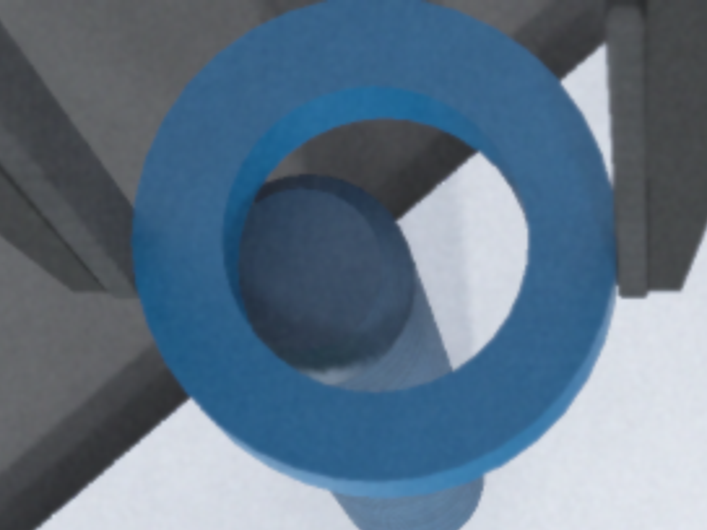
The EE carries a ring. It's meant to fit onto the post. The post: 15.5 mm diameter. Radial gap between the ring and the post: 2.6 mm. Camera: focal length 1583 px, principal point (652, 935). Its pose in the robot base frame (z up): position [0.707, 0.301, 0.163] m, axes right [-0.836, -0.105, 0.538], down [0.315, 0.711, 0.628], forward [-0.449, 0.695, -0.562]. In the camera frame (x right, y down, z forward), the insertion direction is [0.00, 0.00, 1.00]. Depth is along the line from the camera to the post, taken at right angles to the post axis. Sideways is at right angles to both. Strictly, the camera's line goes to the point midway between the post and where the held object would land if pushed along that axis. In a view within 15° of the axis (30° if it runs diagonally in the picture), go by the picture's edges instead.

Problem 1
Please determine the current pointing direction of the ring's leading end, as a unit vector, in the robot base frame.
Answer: [-0.45, 0.69, -0.56]
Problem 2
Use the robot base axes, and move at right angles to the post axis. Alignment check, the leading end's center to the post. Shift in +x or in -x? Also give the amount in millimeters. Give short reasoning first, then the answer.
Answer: Move right ≈ -5.4 mm, along [-0.89, -0.39, 0.22]
Move away from the camera ≈ 2.9 mm, along [0.07, -0.60, -0.80]
x: -5.4 × -0.89 + 2.9 × 0.07 = 5.0 mm
Final answer: +x, 5.0 mm
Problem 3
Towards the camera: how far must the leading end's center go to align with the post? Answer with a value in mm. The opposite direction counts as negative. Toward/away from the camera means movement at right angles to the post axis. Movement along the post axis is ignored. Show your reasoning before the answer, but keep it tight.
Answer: Leading end at (385, 265), post at (302, 269)
Gap along the axis ≈ 1.5 mm
Pushed straight on, it lands at (388, 274)
Its miss has a component of 41.0 px towards the camera
Scale that way ≈ 14.05 px/mm
Offset = 41.0 / 14.05 = 2.9 mm
Final answer: -2.9
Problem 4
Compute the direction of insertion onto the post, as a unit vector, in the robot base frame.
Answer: [-0.45, 0.69, -0.56]
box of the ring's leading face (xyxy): [152, 32, 618, 498]
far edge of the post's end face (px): (268, 196)
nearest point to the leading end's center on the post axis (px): (297, 260)
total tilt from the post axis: 0°
